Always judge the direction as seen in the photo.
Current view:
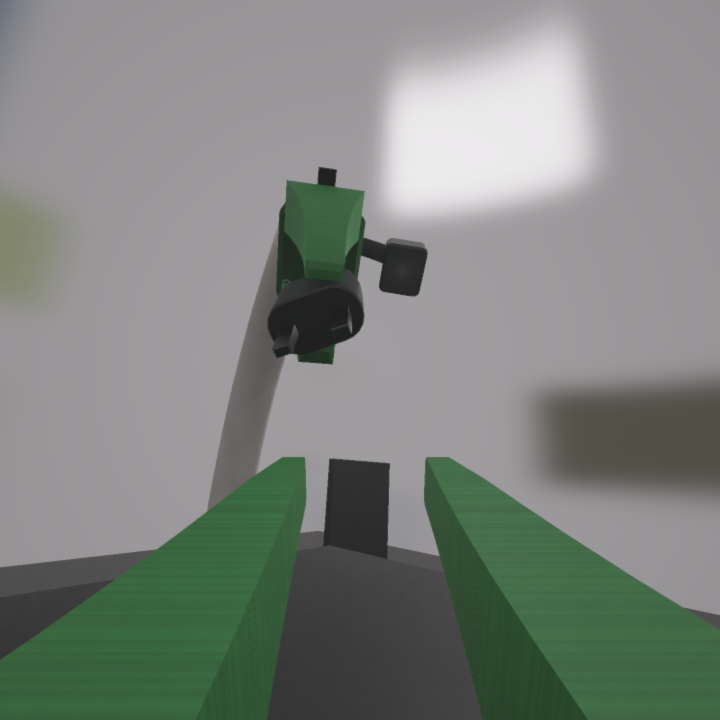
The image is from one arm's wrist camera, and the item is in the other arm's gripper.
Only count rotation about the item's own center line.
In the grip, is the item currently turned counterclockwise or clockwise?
counterclockwise

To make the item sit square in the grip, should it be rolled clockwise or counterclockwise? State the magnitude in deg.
clockwise, 27°
